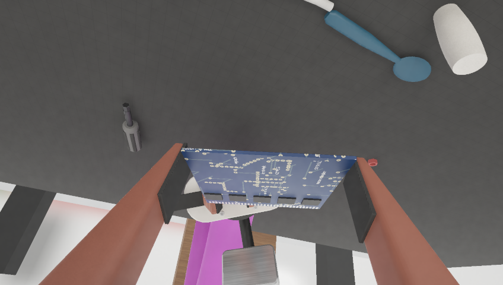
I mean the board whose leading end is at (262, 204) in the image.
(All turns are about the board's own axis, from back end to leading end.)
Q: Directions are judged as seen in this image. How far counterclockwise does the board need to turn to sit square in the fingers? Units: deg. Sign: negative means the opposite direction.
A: -2
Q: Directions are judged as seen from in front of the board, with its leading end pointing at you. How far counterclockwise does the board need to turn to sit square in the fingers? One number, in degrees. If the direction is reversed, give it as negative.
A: 2
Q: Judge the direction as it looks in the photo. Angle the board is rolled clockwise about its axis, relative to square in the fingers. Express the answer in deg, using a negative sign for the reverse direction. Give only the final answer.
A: -2
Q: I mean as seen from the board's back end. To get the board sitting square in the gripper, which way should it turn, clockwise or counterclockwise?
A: Clockwise
